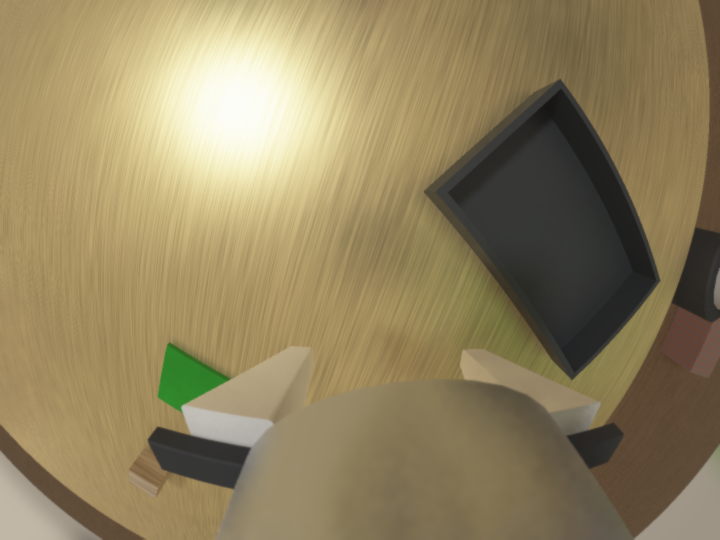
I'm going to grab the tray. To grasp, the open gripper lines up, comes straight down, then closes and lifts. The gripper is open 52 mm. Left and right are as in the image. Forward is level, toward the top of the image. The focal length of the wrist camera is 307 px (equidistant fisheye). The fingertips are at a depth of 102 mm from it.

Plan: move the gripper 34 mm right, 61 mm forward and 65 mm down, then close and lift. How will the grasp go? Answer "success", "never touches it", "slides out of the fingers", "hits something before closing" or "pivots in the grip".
success

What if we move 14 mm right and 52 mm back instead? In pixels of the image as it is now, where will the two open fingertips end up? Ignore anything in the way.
(354, 455) and (470, 450)

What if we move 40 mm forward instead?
(306, 238) and (474, 244)

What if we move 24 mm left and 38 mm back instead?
(263, 429) and (388, 437)

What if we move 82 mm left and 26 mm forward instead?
(116, 280) and (222, 287)
